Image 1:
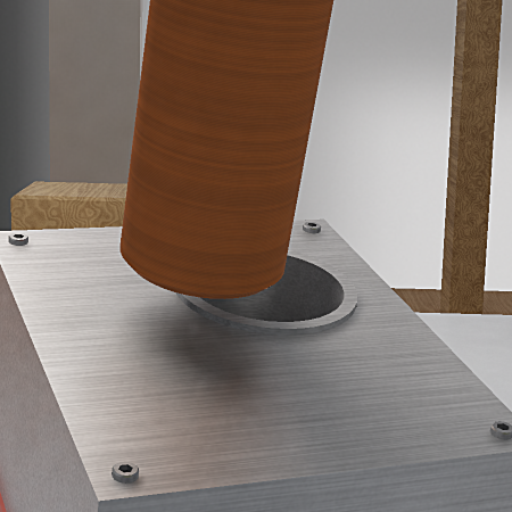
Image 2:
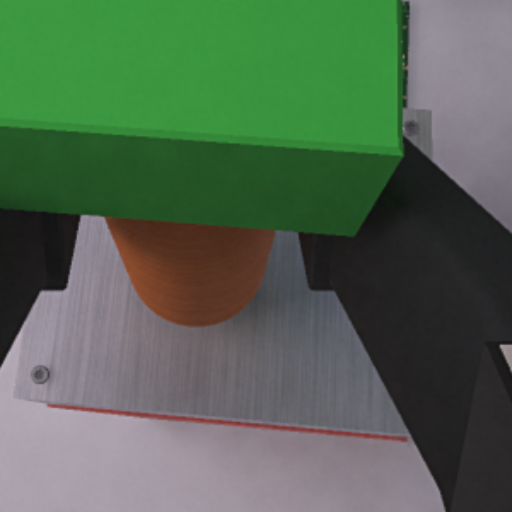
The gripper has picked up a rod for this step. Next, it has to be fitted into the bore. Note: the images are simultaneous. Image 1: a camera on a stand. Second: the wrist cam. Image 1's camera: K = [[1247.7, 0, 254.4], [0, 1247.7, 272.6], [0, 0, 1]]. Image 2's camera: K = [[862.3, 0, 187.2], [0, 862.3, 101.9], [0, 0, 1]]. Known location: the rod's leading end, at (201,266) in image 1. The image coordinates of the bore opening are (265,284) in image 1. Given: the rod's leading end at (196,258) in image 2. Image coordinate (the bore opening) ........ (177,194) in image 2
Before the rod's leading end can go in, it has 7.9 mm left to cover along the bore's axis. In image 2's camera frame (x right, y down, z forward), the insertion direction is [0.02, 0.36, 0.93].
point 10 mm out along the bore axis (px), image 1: (272,239)
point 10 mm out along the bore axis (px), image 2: (176,183)
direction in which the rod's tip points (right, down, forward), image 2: [0.03, 0.39, 0.92]
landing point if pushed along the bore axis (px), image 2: (197,264)
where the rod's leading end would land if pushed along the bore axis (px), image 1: (197,303)
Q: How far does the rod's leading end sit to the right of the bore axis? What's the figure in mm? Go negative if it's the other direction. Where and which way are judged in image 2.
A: +4.7
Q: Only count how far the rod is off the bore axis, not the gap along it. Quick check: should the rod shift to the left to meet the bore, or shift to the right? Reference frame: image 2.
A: It should shift to the left.
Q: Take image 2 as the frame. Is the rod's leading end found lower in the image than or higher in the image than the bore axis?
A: lower
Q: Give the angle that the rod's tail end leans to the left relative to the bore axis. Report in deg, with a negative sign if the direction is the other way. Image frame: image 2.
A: 0
